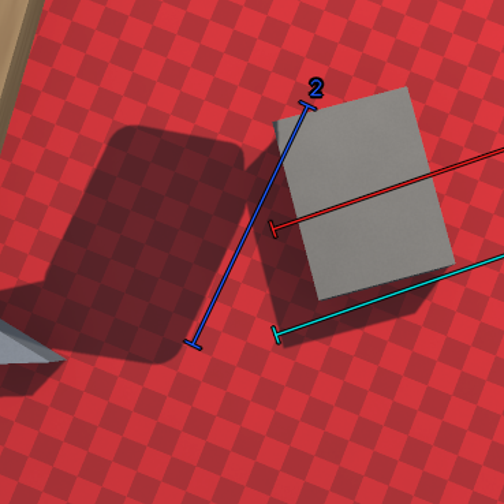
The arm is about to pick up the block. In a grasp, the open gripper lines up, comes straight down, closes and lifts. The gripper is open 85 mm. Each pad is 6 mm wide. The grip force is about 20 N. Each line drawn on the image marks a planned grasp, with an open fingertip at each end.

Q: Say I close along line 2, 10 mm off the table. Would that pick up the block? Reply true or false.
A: false
